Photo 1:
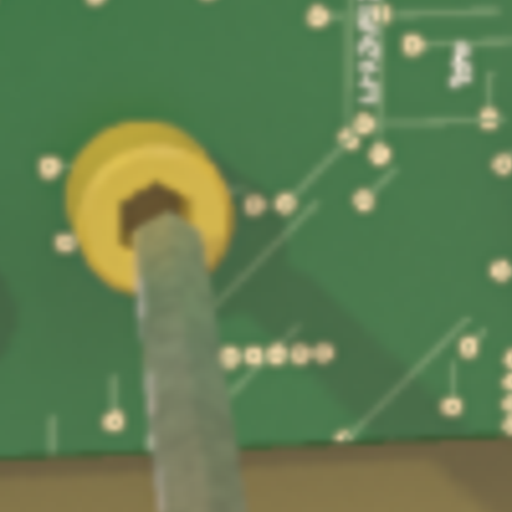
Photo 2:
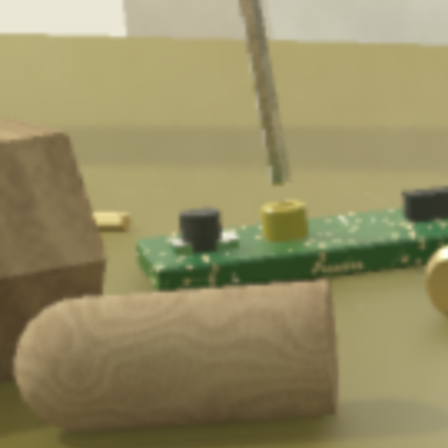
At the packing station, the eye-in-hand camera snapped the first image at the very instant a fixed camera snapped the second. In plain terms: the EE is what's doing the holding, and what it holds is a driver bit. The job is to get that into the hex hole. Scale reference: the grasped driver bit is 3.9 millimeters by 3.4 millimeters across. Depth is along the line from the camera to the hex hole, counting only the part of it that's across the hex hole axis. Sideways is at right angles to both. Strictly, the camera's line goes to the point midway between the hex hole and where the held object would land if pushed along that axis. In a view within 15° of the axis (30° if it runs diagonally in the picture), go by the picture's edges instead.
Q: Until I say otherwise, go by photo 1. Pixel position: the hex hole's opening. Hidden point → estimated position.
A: [156, 223]

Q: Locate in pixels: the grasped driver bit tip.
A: [167, 246]

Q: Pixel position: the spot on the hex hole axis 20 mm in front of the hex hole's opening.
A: [217, 339]

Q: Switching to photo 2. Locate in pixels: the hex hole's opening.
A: [283, 205]

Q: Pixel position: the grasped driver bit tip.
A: [281, 182]

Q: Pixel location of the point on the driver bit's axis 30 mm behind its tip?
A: [252, 16]

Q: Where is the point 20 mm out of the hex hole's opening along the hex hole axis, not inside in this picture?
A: [273, 92]

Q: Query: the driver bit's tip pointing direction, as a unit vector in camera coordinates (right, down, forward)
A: [0.13, 0.93, 0.35]

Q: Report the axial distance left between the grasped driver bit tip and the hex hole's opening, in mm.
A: 4.0 mm

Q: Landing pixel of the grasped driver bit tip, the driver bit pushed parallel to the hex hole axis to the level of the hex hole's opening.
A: [283, 205]

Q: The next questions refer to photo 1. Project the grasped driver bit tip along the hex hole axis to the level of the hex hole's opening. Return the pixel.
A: [156, 225]

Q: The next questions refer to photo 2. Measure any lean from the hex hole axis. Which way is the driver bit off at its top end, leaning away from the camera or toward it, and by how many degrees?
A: Toward the camera, 6°

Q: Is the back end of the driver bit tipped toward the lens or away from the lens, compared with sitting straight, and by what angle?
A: Toward the lens, 6°

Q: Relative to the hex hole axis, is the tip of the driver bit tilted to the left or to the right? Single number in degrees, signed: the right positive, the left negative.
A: 5

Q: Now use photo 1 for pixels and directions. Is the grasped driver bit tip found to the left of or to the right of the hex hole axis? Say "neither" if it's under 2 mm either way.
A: neither
